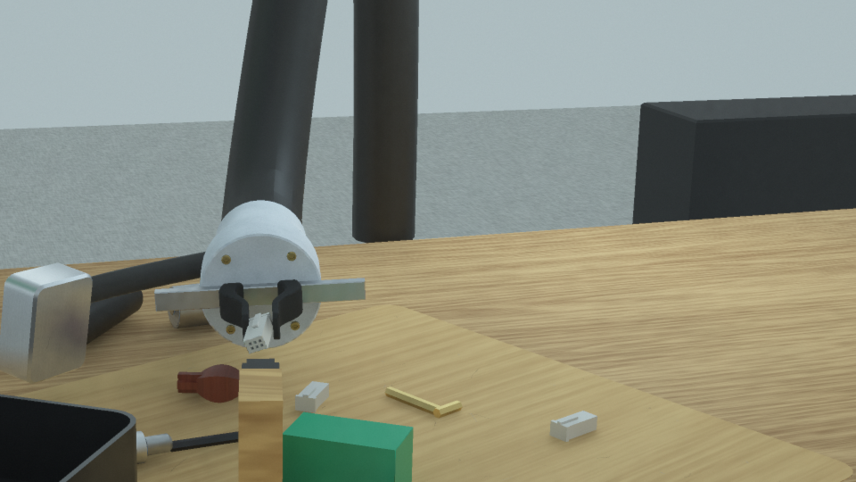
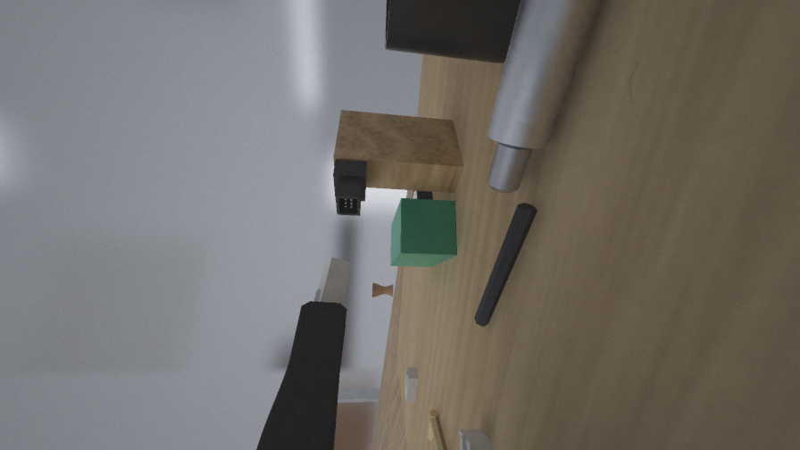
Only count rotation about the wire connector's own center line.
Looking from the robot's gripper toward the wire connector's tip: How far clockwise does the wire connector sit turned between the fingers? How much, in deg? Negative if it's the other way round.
19
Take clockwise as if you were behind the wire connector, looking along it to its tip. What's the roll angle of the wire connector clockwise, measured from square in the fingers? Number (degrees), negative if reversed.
19
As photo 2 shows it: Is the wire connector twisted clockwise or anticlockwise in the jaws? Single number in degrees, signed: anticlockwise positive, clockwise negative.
-19
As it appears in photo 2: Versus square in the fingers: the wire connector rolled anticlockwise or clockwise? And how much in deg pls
19° clockwise
